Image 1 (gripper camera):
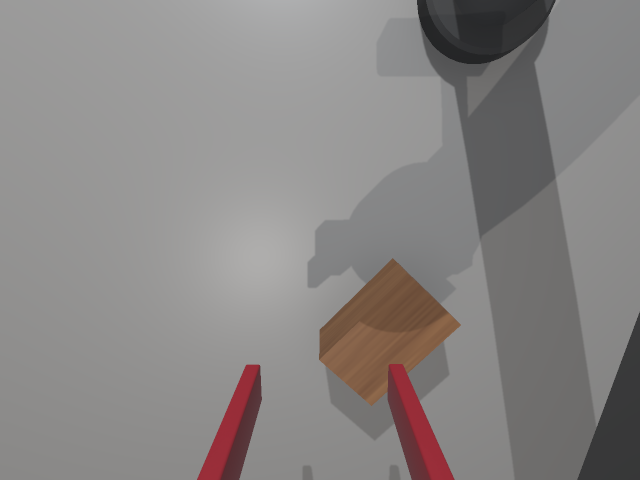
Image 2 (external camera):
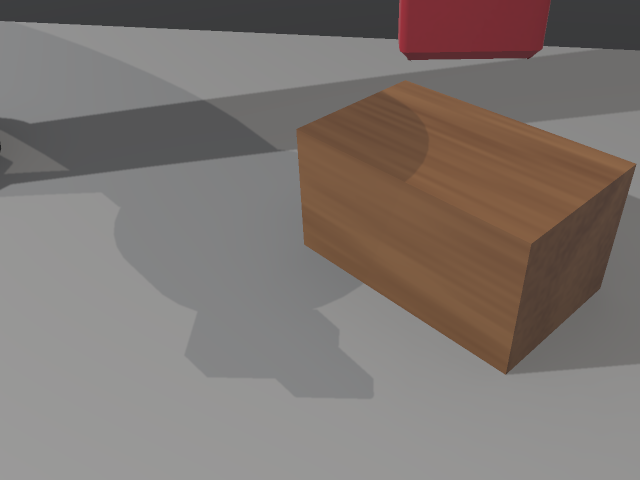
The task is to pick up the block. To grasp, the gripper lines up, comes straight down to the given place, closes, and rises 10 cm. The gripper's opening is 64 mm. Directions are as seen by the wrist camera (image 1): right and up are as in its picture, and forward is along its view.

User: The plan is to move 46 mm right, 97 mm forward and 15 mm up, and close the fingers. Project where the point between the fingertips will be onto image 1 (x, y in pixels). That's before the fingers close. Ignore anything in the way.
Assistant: (379, 309)

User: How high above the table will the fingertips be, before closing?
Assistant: 10 mm

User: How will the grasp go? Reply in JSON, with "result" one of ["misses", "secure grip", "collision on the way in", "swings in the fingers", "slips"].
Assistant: {"result": "collision on the way in"}
